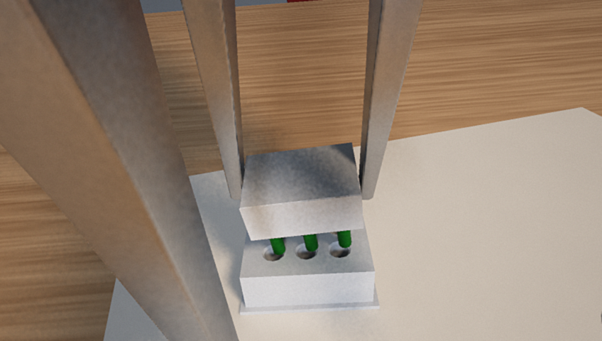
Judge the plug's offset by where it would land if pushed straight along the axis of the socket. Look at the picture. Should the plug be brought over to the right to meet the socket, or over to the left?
left
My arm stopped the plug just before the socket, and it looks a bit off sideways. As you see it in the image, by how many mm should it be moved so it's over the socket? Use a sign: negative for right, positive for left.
+2.2 mm
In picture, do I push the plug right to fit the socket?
No
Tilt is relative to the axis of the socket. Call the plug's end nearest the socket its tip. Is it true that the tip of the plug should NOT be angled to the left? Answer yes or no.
no
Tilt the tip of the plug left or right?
Left
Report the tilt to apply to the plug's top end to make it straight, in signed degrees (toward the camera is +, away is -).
-8°
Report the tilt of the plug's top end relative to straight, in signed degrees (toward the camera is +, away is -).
+8°
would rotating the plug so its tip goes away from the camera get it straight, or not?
no
